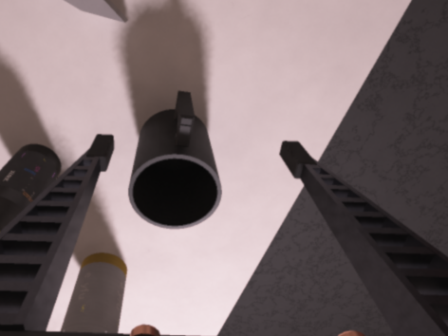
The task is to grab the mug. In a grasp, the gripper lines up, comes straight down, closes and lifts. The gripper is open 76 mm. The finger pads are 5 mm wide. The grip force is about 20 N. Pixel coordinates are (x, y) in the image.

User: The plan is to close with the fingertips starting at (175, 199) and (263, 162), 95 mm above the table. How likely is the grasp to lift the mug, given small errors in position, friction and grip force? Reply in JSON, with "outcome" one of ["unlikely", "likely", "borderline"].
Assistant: {"outcome": "unlikely"}
